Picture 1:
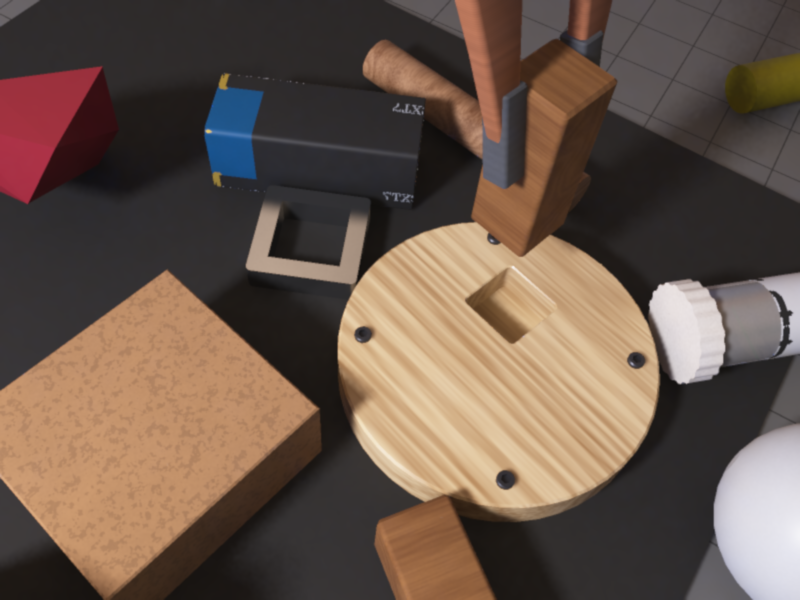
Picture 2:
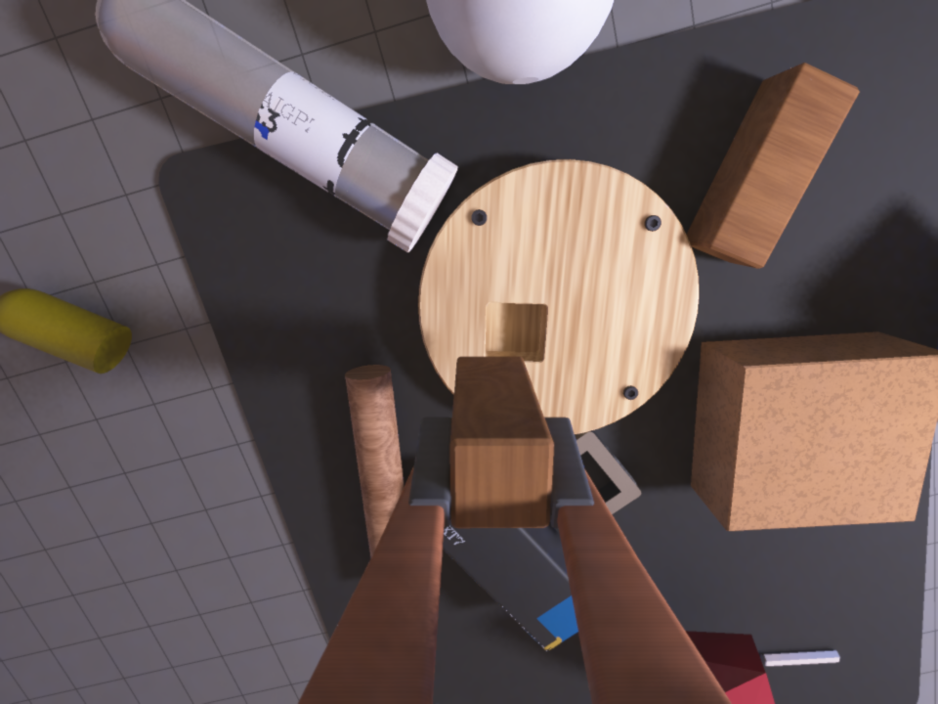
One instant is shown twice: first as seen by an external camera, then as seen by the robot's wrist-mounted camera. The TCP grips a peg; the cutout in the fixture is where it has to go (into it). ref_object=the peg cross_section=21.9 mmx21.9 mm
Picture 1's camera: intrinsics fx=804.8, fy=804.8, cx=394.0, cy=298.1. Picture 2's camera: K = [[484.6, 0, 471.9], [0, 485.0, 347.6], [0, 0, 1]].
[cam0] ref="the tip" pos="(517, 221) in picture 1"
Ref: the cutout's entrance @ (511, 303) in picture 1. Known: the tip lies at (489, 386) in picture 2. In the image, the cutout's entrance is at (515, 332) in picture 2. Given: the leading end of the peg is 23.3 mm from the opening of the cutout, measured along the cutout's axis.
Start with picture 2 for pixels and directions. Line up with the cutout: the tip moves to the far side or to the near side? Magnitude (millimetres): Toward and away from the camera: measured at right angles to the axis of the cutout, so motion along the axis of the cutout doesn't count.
near side, 9.7 mm

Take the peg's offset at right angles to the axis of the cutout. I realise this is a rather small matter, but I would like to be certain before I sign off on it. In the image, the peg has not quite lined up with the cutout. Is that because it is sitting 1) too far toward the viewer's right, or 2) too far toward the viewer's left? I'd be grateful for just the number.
2

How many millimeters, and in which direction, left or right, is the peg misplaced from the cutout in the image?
13.1 mm, left

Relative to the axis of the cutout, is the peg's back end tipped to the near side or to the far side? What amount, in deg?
0 degrees
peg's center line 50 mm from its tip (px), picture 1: (552, 105)
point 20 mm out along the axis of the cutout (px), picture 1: (522, 269)
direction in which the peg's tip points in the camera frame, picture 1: [-0.06, 0.53, 0.84]
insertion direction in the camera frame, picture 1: [-0.06, 0.53, 0.84]
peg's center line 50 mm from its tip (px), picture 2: (498, 462)
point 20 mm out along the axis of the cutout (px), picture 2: (521, 347)
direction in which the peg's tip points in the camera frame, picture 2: [-0.01, -0.28, 0.96]
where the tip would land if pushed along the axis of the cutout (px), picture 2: (487, 364)
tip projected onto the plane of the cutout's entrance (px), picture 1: (504, 263)

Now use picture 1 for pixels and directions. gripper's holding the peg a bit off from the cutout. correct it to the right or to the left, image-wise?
to the right
